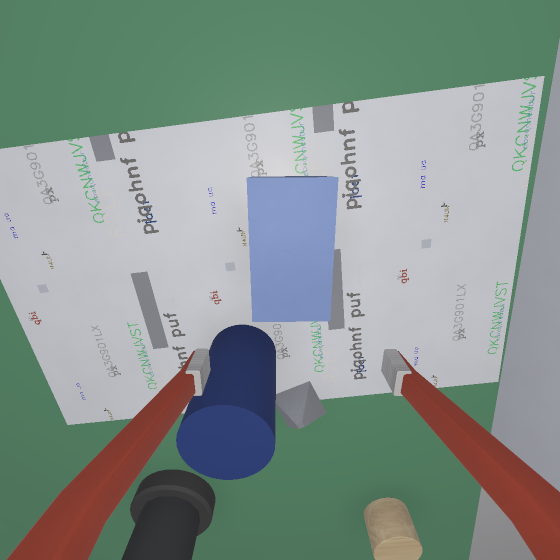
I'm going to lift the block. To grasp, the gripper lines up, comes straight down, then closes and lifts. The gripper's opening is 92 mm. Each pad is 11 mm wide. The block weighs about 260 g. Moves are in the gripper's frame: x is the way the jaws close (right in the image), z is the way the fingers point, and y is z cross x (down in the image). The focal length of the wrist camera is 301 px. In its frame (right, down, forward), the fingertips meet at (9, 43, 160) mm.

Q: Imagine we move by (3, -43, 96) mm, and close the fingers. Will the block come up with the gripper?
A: Yes

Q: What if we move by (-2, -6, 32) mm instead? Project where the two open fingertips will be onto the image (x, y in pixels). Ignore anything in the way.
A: (216, 321) and (363, 322)

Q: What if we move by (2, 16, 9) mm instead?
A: (219, 374) and (377, 374)

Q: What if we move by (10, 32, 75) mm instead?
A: (244, 339) and (359, 339)

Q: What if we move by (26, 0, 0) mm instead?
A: (258, 359) and (430, 360)

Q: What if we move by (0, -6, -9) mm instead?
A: (204, 360) and (389, 361)

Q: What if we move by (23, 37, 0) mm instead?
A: (253, 415) and (413, 415)

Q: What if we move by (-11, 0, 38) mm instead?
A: (204, 325) and (345, 325)
